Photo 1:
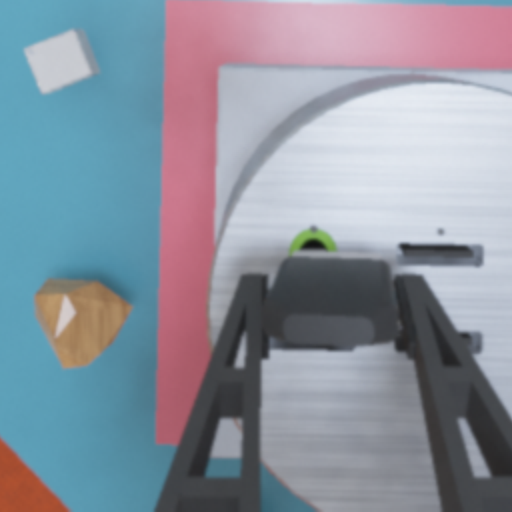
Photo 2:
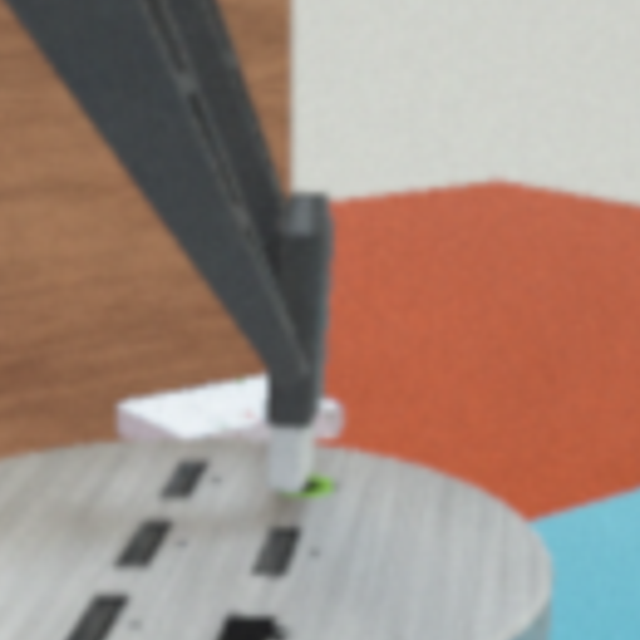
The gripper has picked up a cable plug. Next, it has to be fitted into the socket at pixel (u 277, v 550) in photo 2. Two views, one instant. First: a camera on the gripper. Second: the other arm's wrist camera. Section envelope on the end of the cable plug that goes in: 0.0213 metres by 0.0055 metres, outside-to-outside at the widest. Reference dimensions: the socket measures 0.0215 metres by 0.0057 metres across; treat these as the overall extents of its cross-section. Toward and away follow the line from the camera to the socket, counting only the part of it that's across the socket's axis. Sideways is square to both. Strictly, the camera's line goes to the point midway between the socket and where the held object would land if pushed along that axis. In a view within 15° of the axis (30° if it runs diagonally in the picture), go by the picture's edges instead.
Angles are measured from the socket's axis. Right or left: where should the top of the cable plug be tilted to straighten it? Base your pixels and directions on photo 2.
left
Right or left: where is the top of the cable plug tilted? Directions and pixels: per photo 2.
right
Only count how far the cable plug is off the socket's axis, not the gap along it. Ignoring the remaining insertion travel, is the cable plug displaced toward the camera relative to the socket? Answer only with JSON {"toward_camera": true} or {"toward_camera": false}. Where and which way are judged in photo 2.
{"toward_camera": false}
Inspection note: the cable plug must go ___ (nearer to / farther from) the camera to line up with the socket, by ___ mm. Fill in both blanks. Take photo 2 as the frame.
Nearer to, 25 mm
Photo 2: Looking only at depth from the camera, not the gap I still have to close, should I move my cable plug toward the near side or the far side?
Toward the near side.
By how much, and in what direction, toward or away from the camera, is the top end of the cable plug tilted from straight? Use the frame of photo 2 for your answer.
7° away from the camera
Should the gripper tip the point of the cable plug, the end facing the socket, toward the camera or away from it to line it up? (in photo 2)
Away from it
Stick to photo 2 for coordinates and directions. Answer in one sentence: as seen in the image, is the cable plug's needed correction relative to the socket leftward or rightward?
Its needed correction is leftward.
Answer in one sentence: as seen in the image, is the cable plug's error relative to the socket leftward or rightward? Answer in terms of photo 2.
Its error is rightward.
